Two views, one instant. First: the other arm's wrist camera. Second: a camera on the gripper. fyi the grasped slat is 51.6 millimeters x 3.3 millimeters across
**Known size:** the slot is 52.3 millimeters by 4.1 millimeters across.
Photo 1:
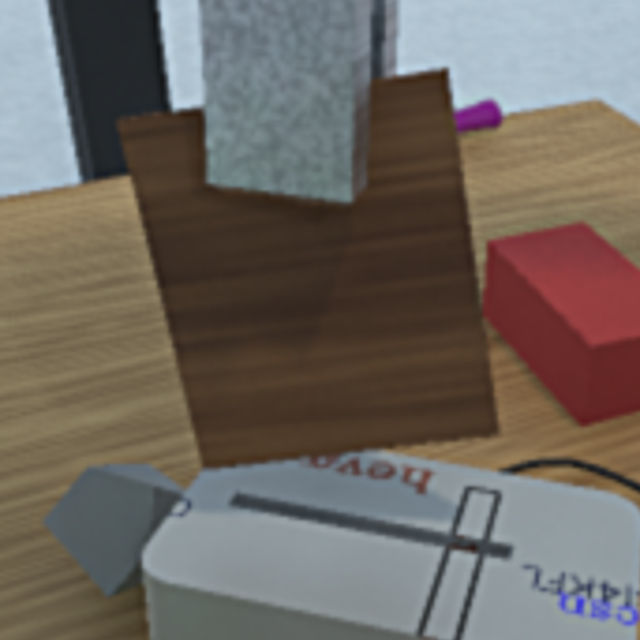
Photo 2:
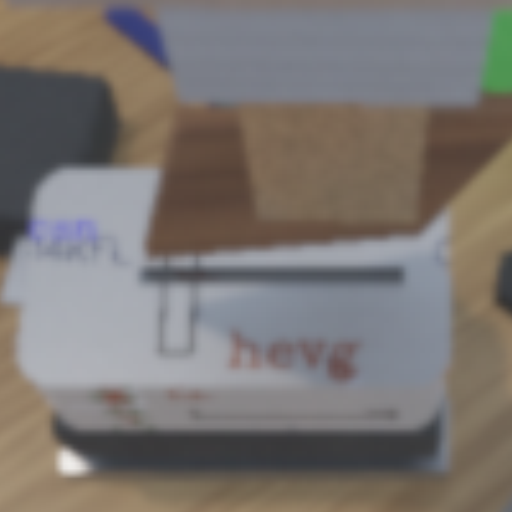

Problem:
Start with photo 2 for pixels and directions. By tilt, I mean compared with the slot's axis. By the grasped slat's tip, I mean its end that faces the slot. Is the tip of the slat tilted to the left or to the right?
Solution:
The tip is tilted to the left.

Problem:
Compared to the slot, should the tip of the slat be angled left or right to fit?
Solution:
Right.

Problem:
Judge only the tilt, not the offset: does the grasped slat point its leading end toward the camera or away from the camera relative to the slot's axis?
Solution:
away

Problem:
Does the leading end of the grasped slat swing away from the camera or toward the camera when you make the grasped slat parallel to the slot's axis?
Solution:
toward

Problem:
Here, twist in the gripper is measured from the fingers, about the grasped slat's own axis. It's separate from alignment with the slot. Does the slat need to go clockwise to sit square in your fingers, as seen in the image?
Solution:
Yes

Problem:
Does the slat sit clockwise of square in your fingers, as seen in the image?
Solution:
No

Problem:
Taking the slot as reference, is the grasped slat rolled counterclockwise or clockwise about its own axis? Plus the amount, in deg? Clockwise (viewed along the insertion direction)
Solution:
counterclockwise, 10°

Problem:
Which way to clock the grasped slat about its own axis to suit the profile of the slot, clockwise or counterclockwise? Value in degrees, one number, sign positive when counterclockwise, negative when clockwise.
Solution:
-10

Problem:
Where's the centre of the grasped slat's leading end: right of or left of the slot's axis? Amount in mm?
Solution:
right, 3.5 mm

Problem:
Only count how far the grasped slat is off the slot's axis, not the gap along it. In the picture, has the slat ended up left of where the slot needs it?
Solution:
No
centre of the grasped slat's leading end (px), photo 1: (350, 449)
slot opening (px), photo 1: (368, 525)
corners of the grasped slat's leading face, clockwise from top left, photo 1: (208, 462), (499, 428), (499, 436), (203, 471)
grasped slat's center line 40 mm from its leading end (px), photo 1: (306, 222)
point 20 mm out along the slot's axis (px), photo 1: (371, 432)
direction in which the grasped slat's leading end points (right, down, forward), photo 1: [0.15, 0.93, 0.32]
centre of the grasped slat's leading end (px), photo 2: (285, 240)
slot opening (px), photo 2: (272, 275)
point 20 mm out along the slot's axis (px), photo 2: (265, 231)
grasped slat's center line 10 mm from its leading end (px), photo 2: (296, 223)
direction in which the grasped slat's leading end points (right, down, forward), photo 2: [-0.26, 0.24, 0.94]
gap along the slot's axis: 15.8 mm
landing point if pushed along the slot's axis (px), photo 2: (290, 274)
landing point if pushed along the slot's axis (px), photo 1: (349, 522)

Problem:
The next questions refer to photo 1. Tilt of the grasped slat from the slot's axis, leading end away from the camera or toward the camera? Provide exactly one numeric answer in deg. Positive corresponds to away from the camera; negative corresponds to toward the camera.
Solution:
-11

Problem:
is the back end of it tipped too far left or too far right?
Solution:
left

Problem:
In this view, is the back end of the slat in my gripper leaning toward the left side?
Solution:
Yes
